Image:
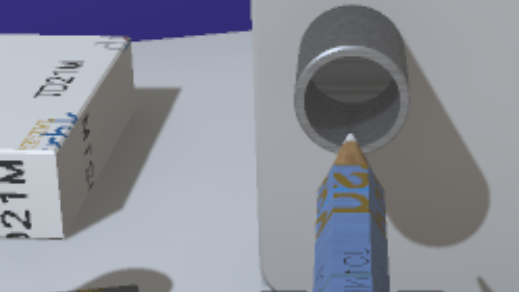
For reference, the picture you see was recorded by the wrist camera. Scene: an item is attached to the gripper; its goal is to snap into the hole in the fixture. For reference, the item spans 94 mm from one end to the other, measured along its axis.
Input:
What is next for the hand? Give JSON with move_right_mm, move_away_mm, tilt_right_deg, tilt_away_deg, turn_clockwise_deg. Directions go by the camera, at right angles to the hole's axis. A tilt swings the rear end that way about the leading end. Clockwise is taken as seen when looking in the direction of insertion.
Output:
{"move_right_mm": 0.2, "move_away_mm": -1.4, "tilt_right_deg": 0, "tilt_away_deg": 0, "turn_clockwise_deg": 0}
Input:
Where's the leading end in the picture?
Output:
[350, 136]
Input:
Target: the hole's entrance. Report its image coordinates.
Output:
[352, 102]
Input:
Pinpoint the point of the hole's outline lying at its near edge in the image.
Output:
[352, 56]
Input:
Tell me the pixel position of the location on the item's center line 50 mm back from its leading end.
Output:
[351, 286]
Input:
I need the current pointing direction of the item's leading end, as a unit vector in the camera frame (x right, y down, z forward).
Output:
[0.00, -0.43, 0.90]
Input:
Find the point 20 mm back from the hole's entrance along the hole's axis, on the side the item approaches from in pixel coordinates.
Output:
[352, 148]
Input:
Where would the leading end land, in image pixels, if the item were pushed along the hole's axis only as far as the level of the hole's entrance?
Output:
[350, 110]
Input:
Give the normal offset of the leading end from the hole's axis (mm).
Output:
1.4 mm
